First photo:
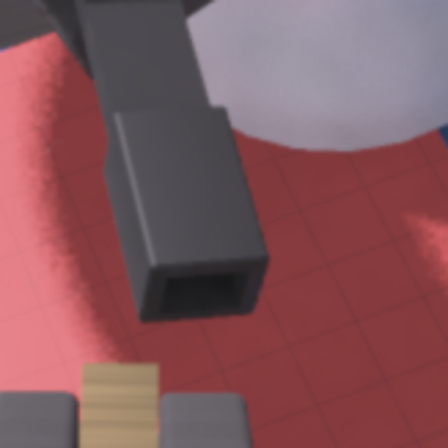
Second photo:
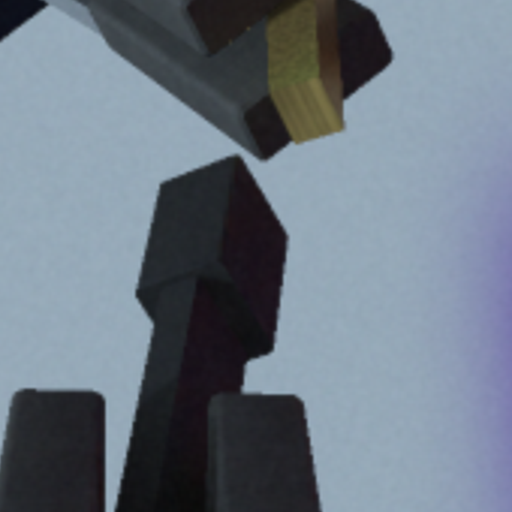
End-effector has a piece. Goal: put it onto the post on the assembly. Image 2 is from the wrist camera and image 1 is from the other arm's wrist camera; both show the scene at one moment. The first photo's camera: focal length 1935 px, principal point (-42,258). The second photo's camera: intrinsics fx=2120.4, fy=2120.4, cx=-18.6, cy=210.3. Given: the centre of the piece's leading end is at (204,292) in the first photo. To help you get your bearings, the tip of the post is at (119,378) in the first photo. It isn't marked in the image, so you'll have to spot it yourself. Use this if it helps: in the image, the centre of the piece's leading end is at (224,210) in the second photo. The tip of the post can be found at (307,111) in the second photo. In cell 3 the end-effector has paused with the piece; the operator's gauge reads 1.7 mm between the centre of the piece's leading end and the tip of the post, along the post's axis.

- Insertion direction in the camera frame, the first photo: [-0.06, 0.78, -0.62]
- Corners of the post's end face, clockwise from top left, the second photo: (269,92), (319,77), (344,130), (295,144)
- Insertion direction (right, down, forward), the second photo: [0.08, -0.69, 0.72]
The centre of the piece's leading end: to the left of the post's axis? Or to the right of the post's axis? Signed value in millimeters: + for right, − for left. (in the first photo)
+8
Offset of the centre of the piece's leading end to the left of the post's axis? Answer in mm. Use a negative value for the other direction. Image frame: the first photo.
-8
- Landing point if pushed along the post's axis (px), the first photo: (204,307)
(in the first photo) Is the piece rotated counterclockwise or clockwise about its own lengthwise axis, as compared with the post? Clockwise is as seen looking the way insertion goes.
Counterclockwise
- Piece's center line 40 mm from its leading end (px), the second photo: (178,470)
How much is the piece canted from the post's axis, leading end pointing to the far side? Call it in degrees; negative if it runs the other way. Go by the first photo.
+2
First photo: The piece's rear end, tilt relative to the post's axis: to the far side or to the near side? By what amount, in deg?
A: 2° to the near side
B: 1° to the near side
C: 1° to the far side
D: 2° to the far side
A
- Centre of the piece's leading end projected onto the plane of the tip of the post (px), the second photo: (224,198)
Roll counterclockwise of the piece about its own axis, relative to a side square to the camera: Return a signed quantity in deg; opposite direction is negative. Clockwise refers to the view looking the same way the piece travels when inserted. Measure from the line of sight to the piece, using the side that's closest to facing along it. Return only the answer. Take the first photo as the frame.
+17
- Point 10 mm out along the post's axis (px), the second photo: (310,181)
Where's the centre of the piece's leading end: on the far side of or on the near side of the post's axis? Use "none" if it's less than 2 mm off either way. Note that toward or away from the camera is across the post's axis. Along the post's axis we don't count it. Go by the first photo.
Near side
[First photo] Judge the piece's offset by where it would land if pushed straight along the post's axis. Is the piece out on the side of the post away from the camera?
No
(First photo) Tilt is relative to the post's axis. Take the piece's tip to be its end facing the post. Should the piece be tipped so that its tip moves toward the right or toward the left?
Its tip should move toward the left.
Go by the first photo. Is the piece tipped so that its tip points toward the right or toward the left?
Its tip points toward the right.
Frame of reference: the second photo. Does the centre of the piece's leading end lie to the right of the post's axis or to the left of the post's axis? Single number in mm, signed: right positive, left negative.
-8
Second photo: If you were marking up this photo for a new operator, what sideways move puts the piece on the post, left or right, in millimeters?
Right, 8 mm
